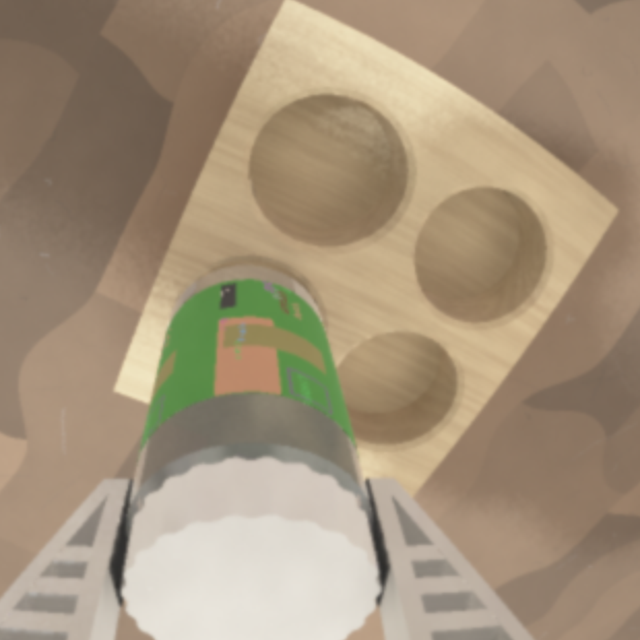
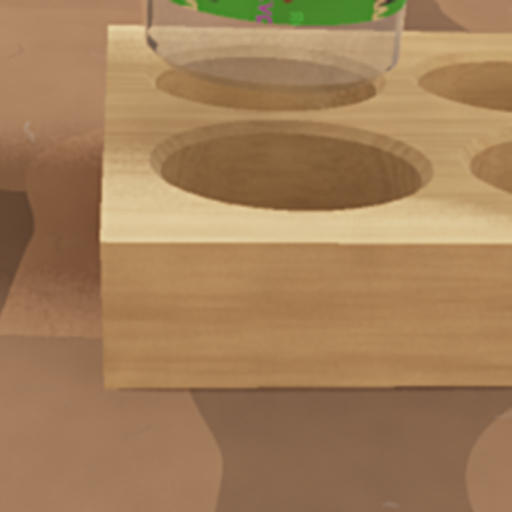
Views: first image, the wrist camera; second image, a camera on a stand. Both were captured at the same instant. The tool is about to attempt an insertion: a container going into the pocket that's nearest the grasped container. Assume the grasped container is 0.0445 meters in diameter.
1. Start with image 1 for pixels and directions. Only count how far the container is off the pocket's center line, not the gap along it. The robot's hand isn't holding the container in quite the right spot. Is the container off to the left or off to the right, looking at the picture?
It's off to the left.

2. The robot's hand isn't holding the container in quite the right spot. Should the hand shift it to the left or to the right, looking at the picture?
It should shift it to the right.

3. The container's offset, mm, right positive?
-1.0 mm

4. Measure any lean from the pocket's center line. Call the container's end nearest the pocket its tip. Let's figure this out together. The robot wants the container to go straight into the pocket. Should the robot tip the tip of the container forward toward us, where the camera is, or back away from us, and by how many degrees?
Back away from us, 2.8 degrees.

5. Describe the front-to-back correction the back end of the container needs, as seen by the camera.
Leaning toward the camera

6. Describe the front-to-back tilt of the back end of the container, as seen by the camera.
Leaning away from the camera

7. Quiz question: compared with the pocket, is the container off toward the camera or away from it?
Toward it
